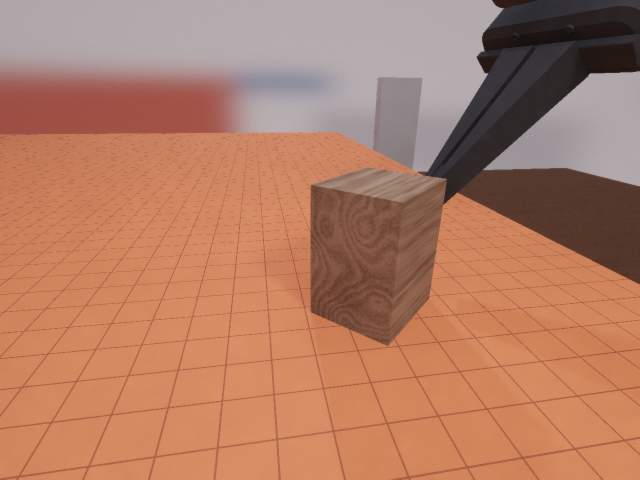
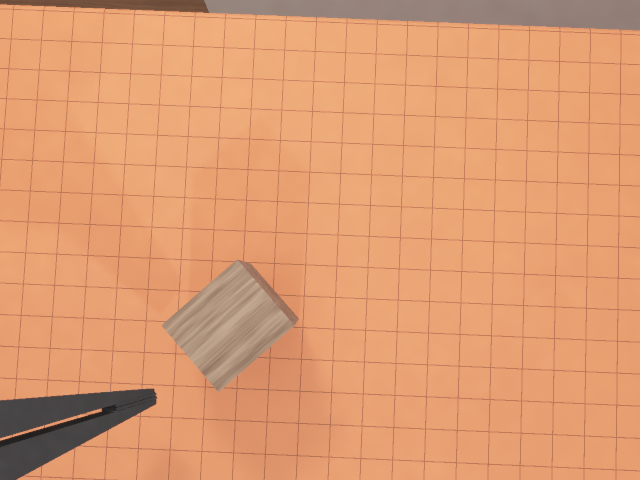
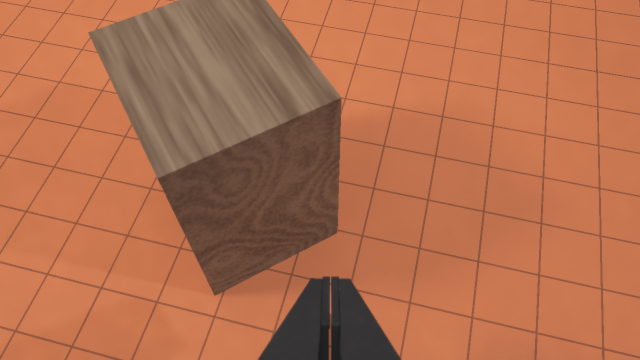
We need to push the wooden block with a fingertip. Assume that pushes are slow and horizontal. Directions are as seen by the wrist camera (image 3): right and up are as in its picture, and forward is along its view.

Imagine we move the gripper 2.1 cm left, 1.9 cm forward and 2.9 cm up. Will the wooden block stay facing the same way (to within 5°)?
Yes.
